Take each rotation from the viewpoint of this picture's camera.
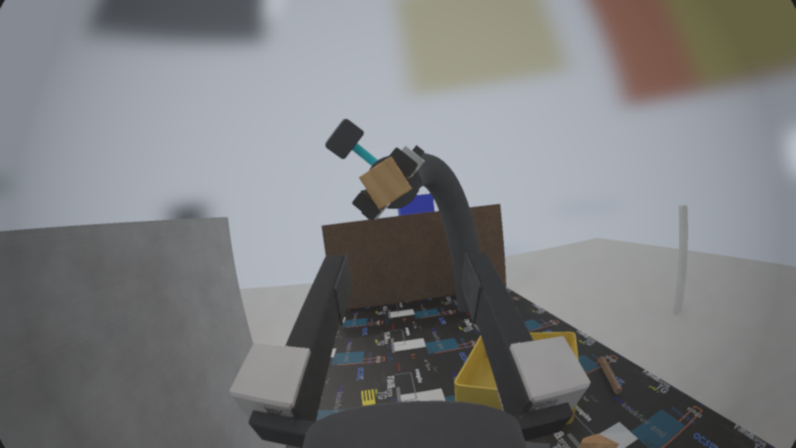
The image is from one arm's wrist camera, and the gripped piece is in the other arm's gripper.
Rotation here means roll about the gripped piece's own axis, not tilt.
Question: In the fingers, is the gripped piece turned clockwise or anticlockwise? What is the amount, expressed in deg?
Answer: clockwise, 18°
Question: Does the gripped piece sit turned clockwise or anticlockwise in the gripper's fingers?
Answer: clockwise
